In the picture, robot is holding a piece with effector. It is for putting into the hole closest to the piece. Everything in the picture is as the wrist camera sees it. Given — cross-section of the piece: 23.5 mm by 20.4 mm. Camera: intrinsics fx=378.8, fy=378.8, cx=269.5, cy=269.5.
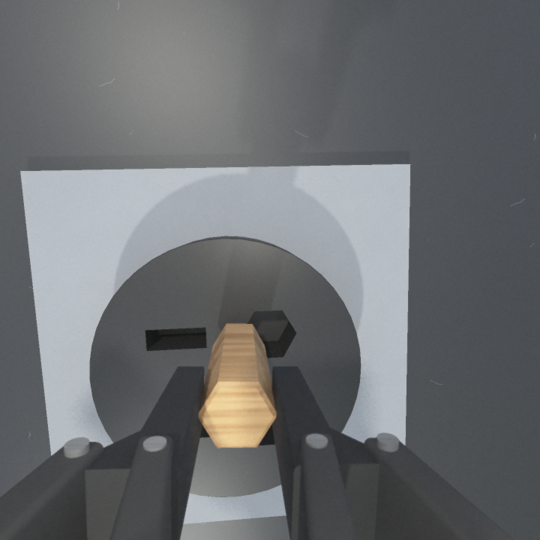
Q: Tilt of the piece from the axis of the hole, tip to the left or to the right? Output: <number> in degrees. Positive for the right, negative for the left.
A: 0

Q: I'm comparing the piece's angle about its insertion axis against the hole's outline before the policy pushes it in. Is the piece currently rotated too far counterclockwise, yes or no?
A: No.

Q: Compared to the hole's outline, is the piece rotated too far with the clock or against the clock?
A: with

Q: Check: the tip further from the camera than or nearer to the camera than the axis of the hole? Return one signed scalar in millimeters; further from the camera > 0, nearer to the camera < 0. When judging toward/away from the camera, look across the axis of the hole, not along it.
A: 1.3

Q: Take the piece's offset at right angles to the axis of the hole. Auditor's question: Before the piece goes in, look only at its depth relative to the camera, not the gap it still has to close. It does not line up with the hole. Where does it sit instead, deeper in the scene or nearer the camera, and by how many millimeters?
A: Deeper in the scene, 1.3 mm

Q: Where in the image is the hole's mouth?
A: (268, 334)

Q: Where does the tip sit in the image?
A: (239, 344)

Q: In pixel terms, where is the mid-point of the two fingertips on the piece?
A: (238, 393)

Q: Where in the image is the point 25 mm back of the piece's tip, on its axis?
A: (238, 364)

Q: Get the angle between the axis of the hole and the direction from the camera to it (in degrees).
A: 17

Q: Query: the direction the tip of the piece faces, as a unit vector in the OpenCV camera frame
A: [-0.07, -0.12, 0.99]

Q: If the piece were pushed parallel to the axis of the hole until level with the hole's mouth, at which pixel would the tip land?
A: (239, 340)

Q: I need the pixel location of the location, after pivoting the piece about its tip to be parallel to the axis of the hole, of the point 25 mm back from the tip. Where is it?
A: (238, 364)

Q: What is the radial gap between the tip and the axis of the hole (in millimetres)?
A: 14.5
